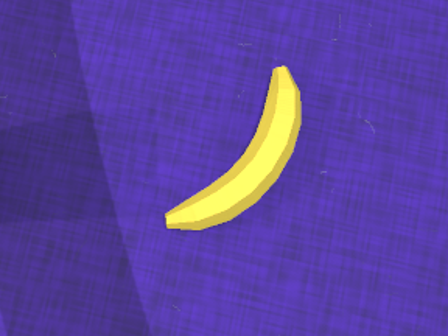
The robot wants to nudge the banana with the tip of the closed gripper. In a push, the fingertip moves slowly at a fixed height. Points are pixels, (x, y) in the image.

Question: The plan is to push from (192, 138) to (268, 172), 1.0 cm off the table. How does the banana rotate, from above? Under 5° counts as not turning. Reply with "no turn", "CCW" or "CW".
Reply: CCW
